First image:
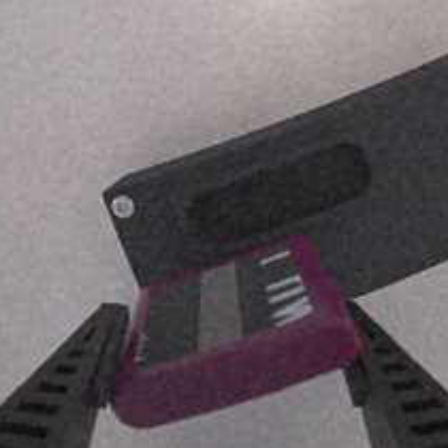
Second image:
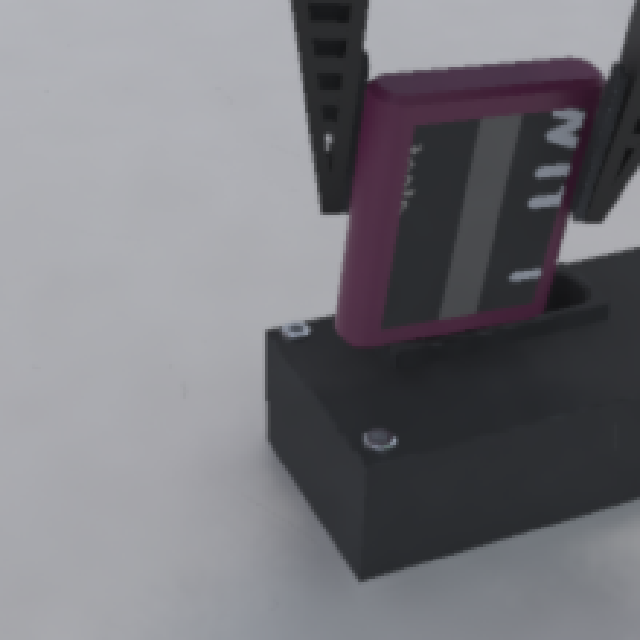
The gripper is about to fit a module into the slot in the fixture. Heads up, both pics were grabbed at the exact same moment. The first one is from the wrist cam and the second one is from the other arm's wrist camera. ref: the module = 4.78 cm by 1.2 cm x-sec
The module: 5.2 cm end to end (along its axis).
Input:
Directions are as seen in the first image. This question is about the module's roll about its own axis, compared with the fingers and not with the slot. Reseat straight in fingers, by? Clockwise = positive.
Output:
+20°

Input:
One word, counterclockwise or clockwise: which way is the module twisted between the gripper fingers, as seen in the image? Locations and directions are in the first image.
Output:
counterclockwise

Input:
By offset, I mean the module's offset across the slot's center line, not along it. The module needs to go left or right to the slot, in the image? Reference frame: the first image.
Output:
Right

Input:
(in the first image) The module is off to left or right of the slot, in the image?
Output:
Left

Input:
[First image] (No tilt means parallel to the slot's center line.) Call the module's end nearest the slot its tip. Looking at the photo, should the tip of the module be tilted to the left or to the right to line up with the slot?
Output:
To the right.

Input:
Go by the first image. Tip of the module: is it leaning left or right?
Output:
Left.

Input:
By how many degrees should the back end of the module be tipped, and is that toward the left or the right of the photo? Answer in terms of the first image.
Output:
5°, toward the left.

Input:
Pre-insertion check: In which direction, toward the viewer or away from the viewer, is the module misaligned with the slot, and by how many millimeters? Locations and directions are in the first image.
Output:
Away from the viewer, 21.4 mm
